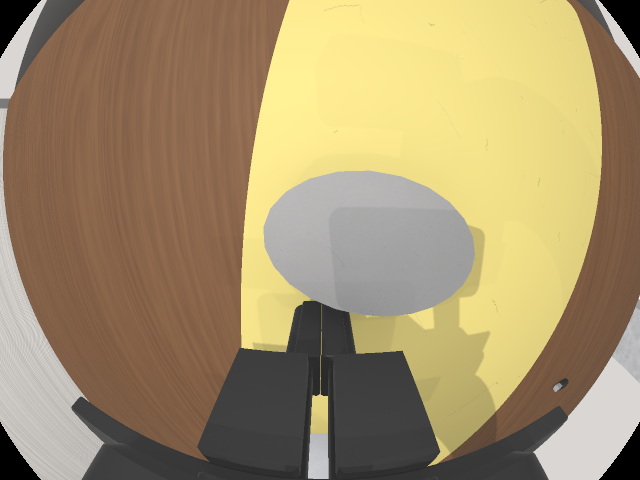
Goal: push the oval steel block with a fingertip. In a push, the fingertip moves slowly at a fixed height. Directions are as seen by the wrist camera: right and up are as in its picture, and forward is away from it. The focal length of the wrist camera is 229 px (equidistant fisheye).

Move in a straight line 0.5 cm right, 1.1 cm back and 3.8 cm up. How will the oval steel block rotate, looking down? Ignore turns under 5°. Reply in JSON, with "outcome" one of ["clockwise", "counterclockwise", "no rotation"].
{"outcome": "clockwise"}

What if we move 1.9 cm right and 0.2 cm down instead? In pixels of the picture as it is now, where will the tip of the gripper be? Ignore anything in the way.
(364, 324)

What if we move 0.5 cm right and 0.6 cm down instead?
(333, 333)

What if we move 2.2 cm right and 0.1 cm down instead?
(372, 322)
